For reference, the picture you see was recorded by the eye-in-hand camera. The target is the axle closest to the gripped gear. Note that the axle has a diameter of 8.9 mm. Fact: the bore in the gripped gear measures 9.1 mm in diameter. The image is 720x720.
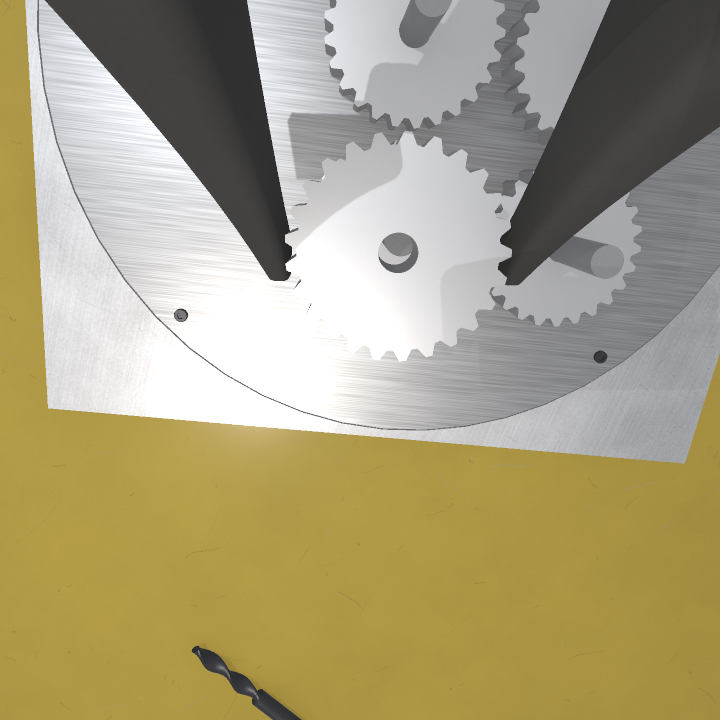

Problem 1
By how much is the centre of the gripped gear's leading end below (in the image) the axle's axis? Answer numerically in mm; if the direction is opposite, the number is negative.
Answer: 1.3

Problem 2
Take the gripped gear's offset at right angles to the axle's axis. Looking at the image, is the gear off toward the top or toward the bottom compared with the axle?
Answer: It's off toward the bottom of the image.

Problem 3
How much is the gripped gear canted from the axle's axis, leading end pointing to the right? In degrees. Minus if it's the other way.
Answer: 2
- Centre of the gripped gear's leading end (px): (394,246)
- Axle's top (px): (401,239)
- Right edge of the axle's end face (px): (418,239)
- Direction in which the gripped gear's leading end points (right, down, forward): [0.00, -0.30, 0.95]

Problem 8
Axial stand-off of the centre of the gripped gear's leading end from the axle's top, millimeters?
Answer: Hard to tell from nearly end-on: roughly 2 to 18 mm. A side view would settle it.
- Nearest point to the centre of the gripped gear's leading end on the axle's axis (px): (403,240)
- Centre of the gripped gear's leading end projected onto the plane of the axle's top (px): (392,244)
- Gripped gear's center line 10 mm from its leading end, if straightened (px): (398,251)
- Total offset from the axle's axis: 2.5 mm
